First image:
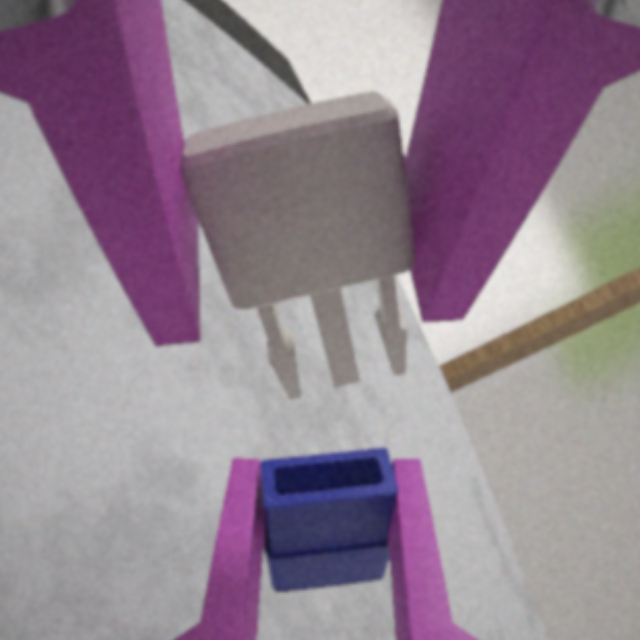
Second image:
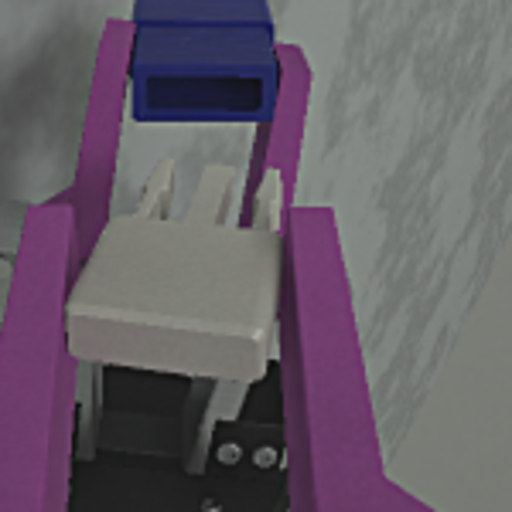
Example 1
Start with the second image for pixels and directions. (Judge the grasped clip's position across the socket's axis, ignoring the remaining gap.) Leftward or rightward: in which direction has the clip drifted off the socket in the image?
Rightward

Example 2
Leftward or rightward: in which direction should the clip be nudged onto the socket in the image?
Leftward

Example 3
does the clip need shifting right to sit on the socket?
no

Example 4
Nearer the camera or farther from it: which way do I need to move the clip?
Nearer the camera.

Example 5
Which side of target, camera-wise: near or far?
Far.

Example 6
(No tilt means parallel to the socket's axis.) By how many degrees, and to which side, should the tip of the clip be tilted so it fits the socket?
11° to the left

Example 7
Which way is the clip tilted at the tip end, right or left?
Right
